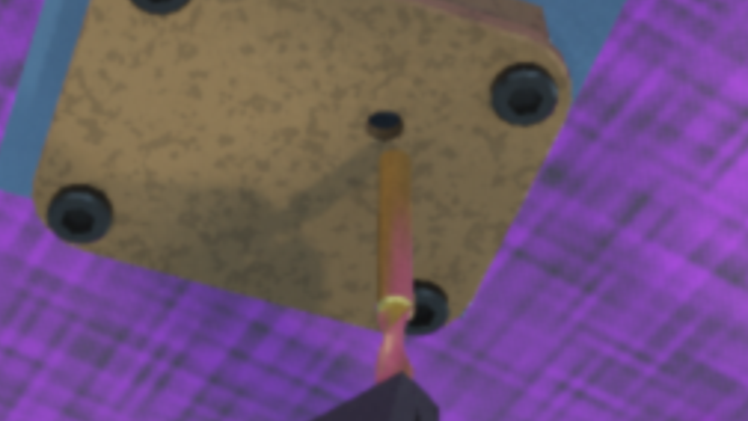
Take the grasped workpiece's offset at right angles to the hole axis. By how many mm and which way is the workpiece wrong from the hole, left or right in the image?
0.9 mm right
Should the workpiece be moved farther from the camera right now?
No
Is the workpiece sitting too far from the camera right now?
Yes
